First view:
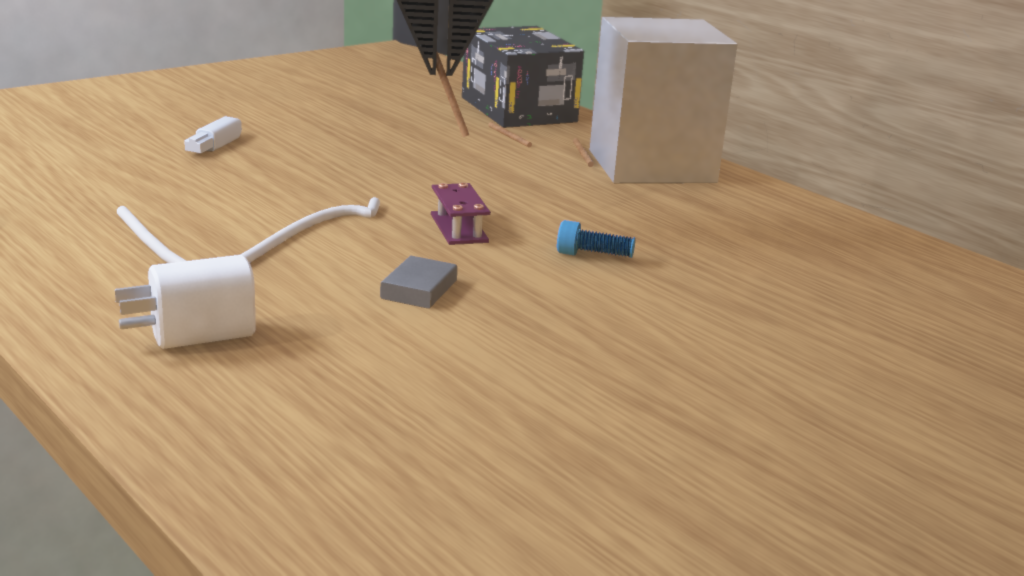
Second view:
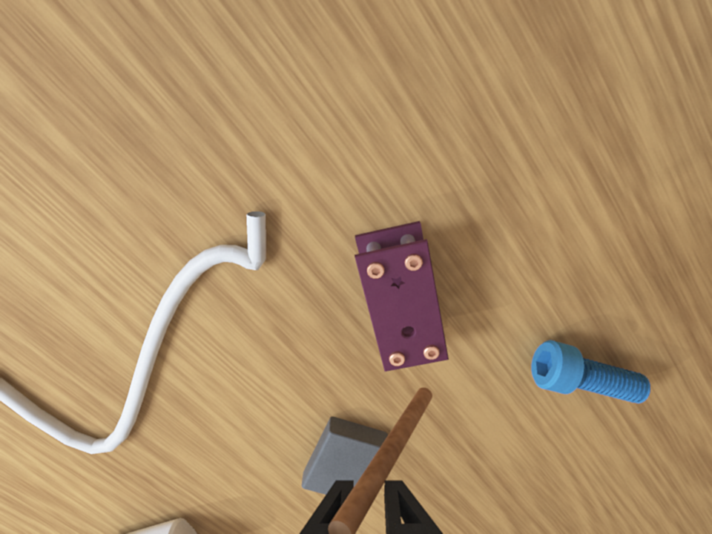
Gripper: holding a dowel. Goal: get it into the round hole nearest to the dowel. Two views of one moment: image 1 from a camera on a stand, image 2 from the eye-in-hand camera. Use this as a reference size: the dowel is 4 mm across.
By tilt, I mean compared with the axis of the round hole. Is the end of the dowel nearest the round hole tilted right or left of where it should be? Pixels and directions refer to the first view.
right
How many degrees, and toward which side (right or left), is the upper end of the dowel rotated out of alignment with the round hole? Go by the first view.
24° to the left
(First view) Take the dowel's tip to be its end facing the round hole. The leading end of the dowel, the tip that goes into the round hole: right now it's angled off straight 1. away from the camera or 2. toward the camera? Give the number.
2
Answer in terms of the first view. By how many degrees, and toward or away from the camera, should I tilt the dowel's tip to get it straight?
15 degrees, away from the camera.
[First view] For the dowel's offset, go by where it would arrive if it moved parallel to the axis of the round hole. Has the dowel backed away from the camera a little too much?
Yes
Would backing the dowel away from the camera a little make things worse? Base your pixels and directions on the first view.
Yes
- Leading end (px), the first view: [466, 136]
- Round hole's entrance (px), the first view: [463, 202]
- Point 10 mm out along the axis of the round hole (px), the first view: [464, 185]
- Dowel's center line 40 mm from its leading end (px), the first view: [439, 67]
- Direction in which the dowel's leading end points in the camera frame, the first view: [0.36, 0.92, 0.18]
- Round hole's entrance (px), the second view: [408, 332]
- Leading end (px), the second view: [424, 394]
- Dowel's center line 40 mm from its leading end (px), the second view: [364, 492]
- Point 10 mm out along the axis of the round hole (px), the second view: [411, 350]
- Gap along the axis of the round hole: 37.1 mm
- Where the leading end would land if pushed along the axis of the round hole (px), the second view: [408, 317]
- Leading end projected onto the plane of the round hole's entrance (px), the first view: [463, 198]
